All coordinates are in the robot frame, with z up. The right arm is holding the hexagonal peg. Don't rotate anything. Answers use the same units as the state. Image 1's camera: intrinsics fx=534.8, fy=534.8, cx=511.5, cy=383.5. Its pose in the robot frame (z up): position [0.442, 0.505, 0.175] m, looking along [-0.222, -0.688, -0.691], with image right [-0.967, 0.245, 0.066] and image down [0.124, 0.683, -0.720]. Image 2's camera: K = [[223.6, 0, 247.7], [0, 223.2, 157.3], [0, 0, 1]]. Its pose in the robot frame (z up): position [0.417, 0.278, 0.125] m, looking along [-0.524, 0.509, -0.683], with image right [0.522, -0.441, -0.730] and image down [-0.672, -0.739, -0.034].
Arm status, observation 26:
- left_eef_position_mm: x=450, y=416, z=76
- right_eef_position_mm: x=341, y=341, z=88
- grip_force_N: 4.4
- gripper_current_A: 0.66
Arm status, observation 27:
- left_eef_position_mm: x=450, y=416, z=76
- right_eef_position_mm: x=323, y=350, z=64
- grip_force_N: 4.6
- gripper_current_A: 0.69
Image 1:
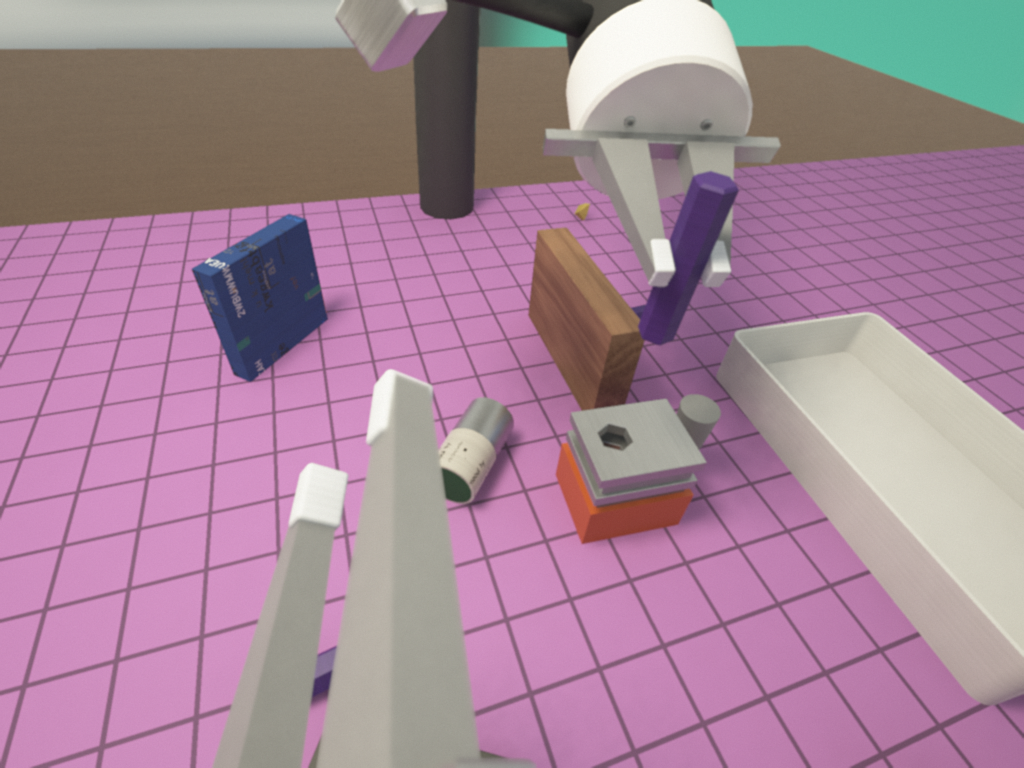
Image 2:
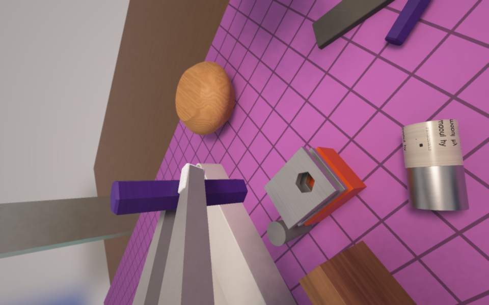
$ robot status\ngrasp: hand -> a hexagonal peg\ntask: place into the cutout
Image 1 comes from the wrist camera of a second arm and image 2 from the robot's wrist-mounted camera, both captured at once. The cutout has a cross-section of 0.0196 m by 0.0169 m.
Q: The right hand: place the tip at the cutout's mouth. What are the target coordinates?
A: x=327, y=350, z=-6

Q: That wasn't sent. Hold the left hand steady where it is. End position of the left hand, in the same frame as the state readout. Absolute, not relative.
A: x=450, y=416, z=76

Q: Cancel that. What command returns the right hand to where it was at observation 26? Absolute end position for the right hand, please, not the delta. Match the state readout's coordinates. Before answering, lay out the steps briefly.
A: Now at x=323, y=350, z=64
Move by x=18, y=-9, z=24
x: 323 + 18 = 341
y: 350 - 9 = 341
z: 64 + 24 = 88
Answer: x=341, y=341, z=88
